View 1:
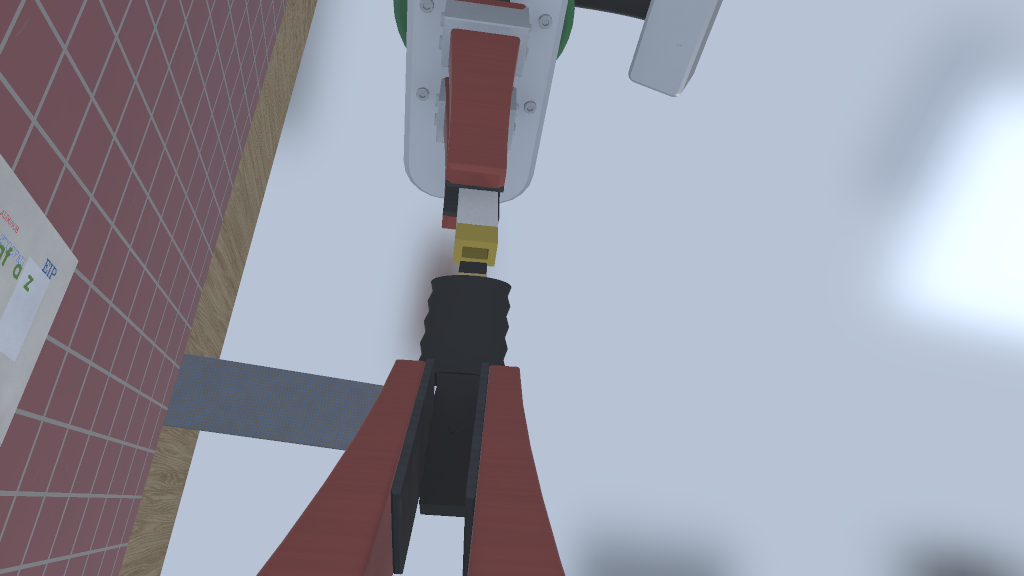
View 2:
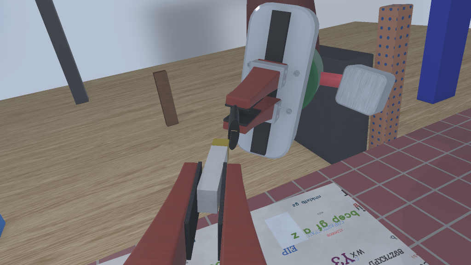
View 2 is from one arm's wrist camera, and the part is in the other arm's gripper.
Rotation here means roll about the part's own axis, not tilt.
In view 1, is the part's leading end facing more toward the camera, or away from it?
away
